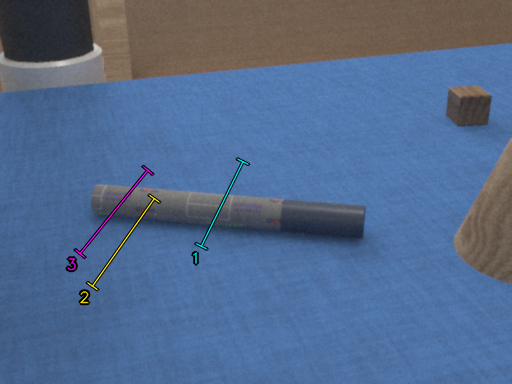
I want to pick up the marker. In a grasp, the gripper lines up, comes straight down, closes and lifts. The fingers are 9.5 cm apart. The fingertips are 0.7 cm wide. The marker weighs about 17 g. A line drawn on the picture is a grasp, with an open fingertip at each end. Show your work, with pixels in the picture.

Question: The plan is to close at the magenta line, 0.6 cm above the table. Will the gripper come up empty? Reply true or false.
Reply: Open fingertips: (80, 253) and (147, 170)
Way in: clear.
The fingers overlap it by 1.0 cm from their tips.
Width at the pads: 1.5 cm
Once gripped, the pads press on it head-on.
Weight: about 17 g
Center of mass: (226, 210), 5.8 cm horizontally from the middle of where it's gripped
The pads can hold that.
Answer: false
